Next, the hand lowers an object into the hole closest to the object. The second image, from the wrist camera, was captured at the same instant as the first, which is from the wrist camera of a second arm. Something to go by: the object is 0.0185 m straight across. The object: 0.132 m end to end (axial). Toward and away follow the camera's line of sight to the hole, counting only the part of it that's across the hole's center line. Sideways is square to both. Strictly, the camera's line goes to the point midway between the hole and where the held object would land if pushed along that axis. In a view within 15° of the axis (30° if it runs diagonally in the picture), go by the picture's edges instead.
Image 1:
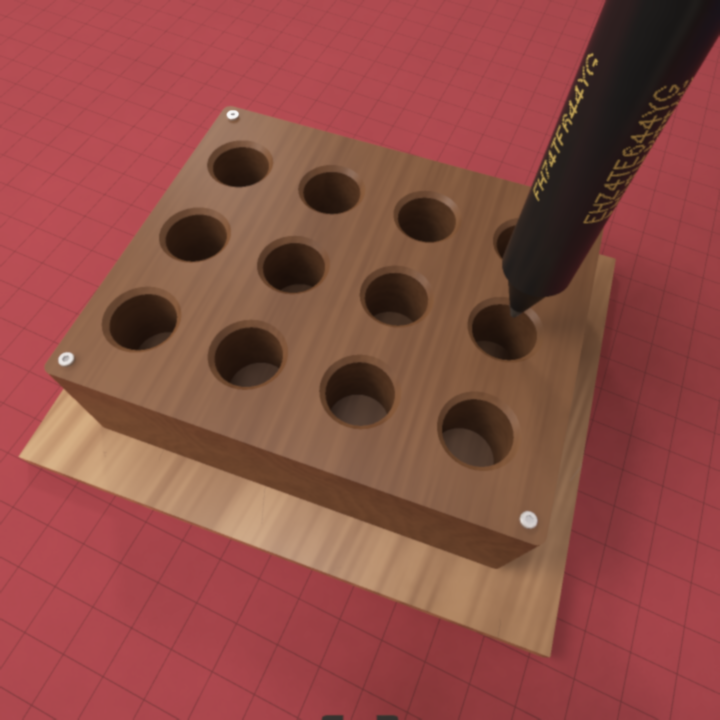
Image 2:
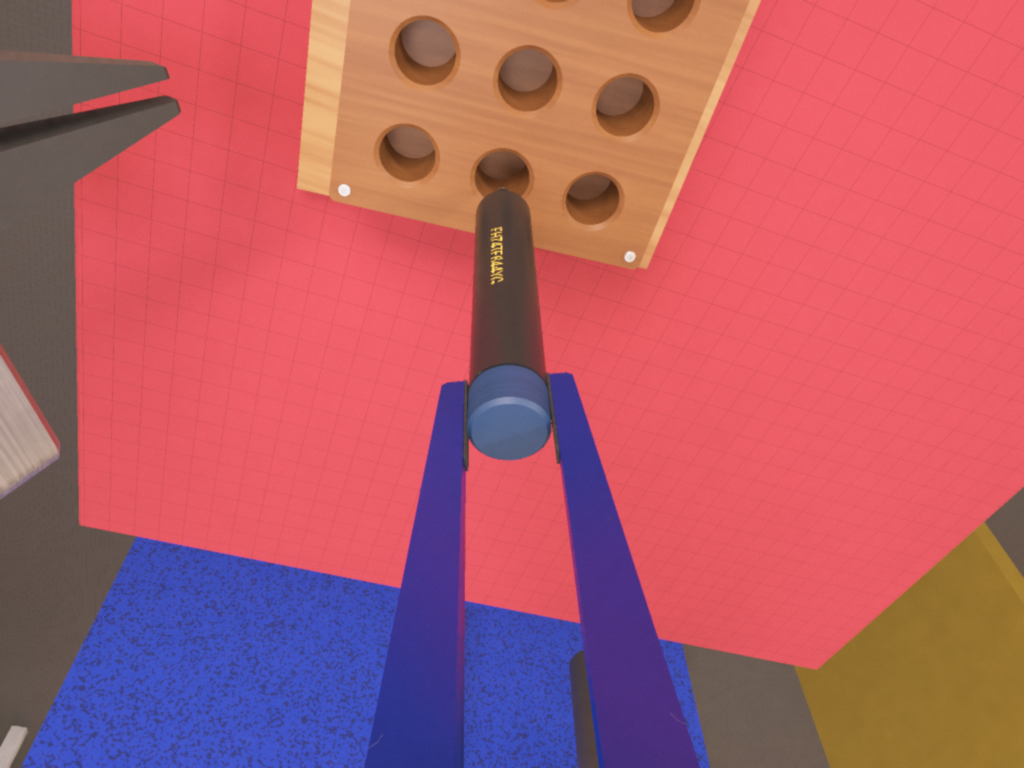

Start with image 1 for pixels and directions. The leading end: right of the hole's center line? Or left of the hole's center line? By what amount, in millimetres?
0 mm

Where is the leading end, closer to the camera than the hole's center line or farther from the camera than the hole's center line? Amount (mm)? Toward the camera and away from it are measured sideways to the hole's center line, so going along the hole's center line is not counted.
0 mm
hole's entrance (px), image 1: [505, 328]
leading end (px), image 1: [513, 314]
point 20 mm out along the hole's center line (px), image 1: [524, 291]
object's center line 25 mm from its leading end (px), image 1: [539, 262]
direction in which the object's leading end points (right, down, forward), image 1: [-0.03, 0.47, 0.88]
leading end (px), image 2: [502, 189]
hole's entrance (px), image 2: [502, 179]
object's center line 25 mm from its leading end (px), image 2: [503, 219]
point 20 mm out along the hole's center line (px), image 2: [502, 202]
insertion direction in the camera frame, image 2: [-0.02, -0.62, 0.79]
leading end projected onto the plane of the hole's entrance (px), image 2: [502, 180]
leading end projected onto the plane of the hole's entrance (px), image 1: [506, 328]
